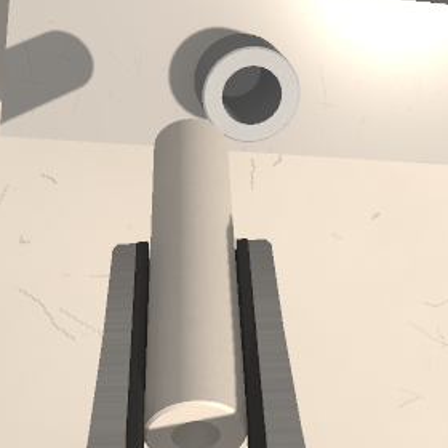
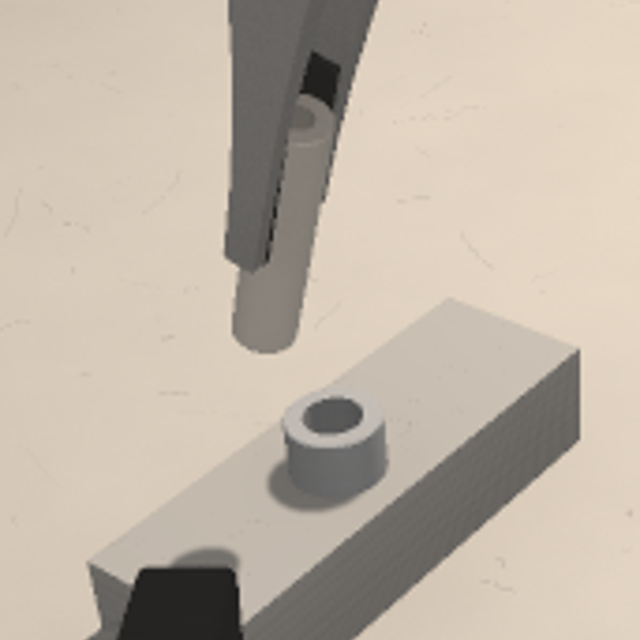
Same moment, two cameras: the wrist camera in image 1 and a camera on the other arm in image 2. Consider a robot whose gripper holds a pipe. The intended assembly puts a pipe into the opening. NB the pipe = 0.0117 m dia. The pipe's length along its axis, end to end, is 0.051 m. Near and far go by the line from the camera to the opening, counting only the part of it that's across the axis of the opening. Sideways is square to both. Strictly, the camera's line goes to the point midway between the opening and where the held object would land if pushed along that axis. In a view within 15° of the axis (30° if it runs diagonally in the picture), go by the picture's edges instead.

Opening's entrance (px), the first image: [252, 95]
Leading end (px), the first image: [190, 147]
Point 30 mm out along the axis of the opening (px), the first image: [287, 145]
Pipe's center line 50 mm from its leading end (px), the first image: [195, 427]
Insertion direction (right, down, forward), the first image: [-0.20, -0.24, 0.95]
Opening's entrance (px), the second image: [332, 416]
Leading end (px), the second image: [264, 327]
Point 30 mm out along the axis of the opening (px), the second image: [317, 283]
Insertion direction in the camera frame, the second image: [0.03, 0.82, 0.57]
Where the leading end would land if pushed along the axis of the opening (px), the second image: [283, 461]
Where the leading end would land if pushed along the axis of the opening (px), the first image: [170, 97]
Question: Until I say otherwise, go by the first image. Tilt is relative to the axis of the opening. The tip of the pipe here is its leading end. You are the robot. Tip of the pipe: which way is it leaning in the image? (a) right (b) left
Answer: a
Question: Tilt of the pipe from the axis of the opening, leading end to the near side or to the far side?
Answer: Near side
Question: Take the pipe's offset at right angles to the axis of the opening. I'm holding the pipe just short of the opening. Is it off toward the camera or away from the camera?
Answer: It's off toward the camera.
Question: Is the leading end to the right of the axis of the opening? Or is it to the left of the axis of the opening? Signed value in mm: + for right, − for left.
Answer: -13.8
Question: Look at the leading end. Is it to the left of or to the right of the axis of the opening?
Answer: Left
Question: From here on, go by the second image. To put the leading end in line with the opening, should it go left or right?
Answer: Right
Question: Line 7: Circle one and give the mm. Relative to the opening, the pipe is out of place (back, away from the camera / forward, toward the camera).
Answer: Forward, toward the camera, 12.0 mm
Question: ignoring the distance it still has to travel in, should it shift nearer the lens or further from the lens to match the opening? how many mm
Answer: further from the lens, 12.0 mm
